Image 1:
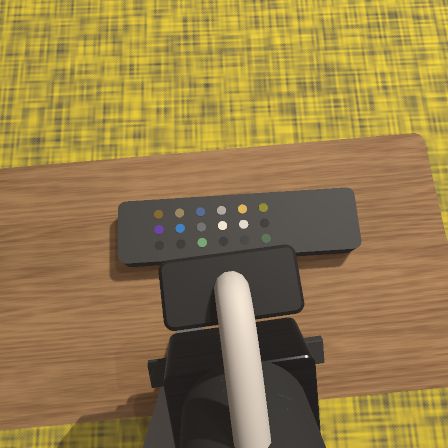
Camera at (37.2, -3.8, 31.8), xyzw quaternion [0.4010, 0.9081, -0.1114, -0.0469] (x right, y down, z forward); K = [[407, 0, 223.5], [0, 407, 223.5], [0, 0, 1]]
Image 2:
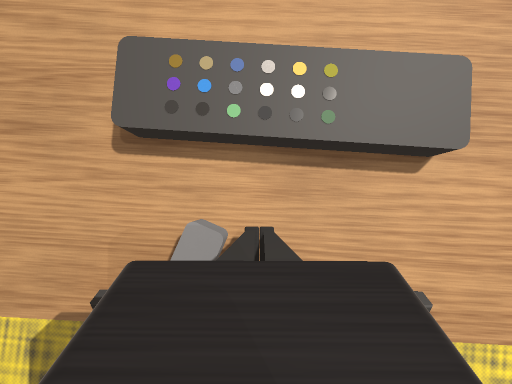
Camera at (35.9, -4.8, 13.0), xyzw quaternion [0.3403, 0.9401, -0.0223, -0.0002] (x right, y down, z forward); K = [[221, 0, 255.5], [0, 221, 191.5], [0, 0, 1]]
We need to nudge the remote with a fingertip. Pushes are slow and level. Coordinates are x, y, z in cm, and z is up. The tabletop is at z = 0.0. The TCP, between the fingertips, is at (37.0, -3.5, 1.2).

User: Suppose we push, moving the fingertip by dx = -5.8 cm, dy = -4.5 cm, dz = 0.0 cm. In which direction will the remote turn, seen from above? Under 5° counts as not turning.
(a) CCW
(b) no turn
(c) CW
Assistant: b

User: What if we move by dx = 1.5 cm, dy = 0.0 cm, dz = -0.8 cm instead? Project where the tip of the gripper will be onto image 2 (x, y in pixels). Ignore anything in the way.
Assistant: (239, 247)

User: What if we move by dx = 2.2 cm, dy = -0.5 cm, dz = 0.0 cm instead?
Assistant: (222, 251)
